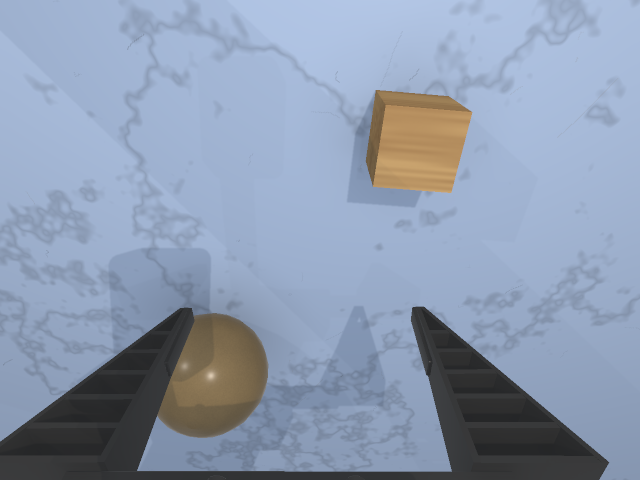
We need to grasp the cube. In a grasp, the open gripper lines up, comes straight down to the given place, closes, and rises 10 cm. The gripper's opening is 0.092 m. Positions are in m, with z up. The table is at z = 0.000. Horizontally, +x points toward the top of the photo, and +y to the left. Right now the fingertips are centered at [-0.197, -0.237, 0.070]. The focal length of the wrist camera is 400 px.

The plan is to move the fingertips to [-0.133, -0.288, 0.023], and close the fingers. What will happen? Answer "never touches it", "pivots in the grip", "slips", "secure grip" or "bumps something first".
secure grip

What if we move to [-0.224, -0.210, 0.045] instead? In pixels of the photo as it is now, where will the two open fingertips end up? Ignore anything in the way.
[163, 322] and [343, 321]

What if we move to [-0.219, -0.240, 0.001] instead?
[236, 267] and [389, 266]

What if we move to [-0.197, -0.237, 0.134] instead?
[130, 460] and [454, 460]

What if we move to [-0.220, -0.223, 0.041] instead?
[189, 310] and [368, 310]

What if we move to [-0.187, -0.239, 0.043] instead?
[210, 260] and [406, 258]

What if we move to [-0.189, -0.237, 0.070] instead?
[190, 298] and [413, 297]
